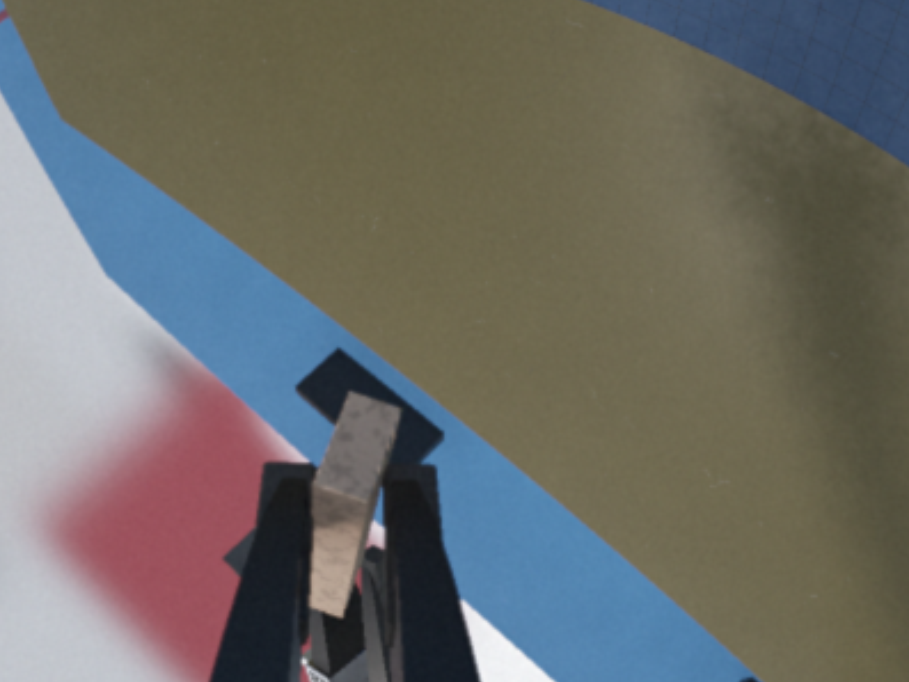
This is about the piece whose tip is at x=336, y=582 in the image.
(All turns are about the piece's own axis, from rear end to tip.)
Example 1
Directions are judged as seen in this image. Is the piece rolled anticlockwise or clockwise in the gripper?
Clockwise
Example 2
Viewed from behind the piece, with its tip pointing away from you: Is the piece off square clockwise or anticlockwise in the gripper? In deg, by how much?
Clockwise, 18°
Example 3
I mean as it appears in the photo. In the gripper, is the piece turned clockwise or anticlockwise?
Clockwise
